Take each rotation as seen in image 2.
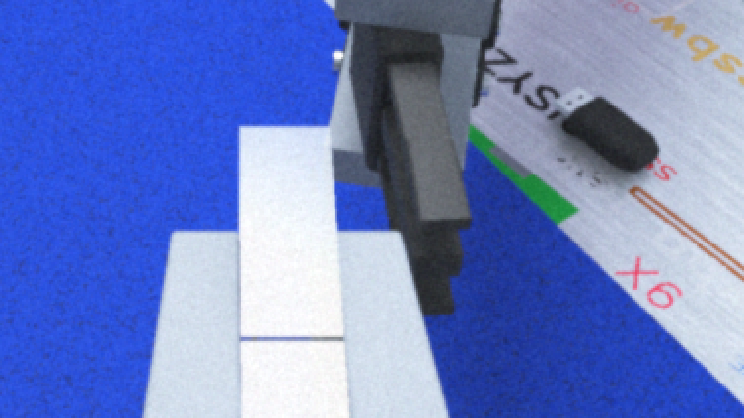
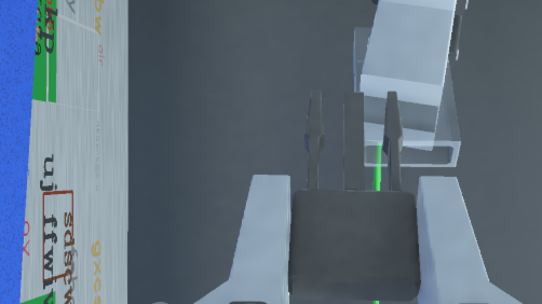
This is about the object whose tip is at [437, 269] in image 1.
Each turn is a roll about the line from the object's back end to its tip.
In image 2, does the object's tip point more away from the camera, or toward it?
away
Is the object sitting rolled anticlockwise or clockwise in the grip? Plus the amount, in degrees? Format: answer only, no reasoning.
0 degrees
